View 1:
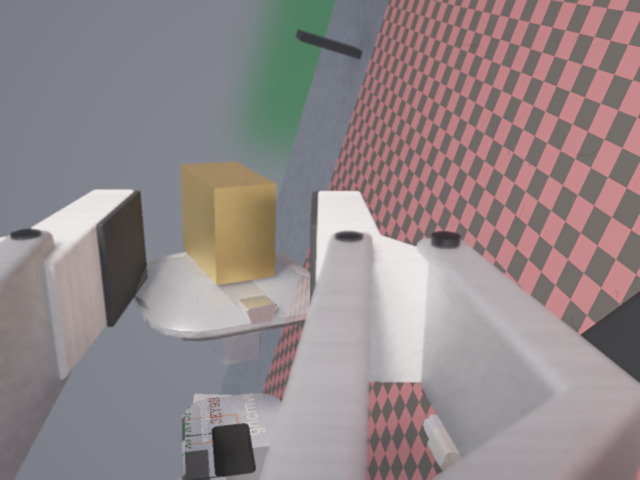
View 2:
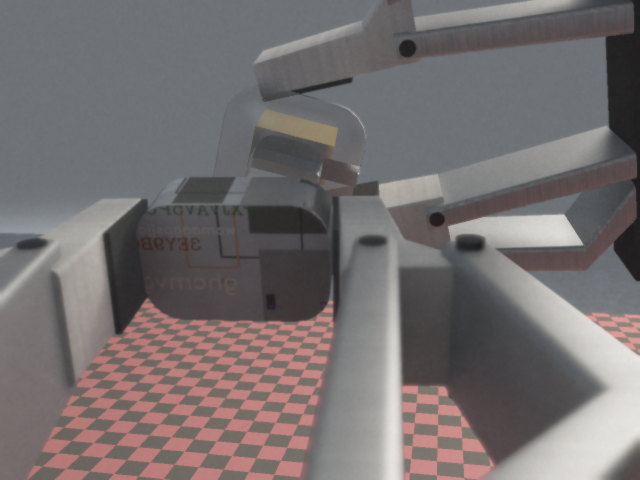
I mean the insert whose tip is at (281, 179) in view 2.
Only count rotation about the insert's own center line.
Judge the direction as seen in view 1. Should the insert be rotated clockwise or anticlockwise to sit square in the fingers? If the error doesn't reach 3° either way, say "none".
Clockwise
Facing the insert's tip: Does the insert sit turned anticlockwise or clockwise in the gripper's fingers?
Clockwise
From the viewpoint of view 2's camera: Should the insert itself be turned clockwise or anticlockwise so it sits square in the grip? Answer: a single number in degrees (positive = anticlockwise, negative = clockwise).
27.2
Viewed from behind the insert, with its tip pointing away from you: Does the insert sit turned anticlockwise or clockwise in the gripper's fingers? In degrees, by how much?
Anticlockwise, 27.2°
